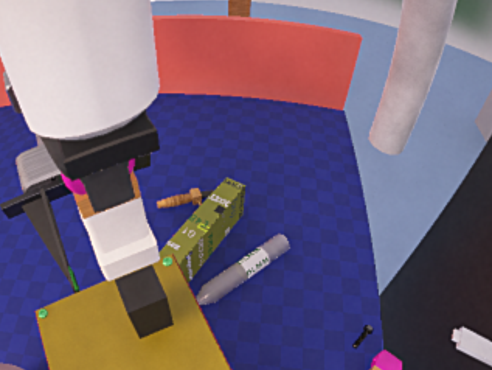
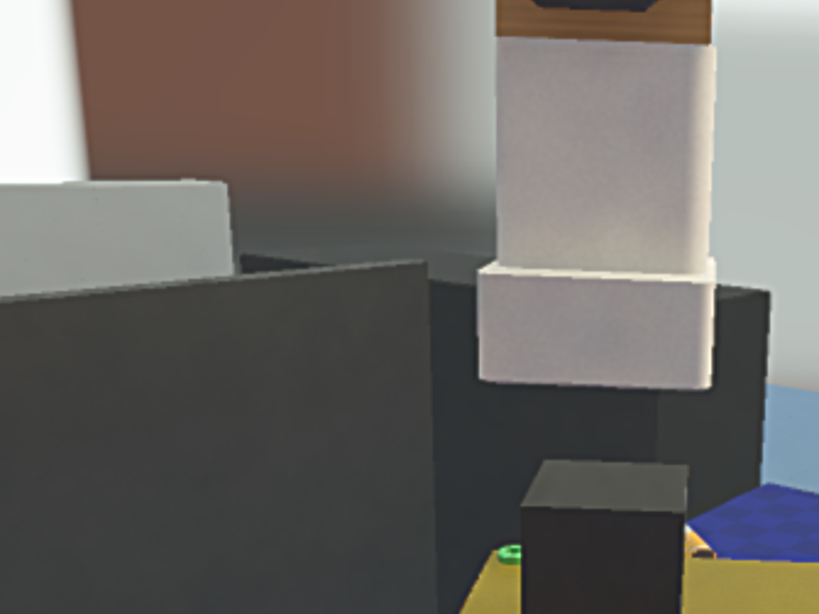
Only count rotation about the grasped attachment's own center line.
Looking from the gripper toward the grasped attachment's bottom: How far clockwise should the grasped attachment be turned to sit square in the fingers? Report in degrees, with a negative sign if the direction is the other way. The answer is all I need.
0

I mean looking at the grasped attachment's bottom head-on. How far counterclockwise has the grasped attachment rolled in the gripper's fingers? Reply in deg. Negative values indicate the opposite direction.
0
